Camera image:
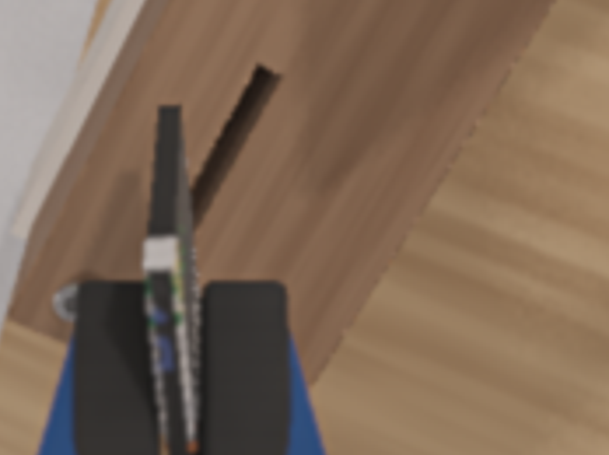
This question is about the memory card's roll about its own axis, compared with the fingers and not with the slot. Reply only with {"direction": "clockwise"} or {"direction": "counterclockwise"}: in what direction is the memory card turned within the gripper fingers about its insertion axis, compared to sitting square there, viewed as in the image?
{"direction": "counterclockwise"}
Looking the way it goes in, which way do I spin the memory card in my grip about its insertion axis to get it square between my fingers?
Clockwise
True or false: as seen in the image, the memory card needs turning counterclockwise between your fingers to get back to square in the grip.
False
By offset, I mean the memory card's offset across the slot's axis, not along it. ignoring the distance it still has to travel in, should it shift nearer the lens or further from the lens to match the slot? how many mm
nearer the lens, 1 mm
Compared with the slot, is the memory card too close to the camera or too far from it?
Too far
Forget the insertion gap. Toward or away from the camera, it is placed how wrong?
Too far away from the camera
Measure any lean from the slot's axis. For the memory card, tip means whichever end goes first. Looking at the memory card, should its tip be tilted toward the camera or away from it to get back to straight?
away
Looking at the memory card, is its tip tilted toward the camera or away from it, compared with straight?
toward
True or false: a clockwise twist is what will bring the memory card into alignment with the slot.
True
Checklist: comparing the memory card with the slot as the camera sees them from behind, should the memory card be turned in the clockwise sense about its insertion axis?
Yes
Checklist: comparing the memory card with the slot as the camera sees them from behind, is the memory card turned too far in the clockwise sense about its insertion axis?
No
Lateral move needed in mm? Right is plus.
3 mm
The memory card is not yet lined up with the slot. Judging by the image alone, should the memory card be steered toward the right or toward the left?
Toward the right
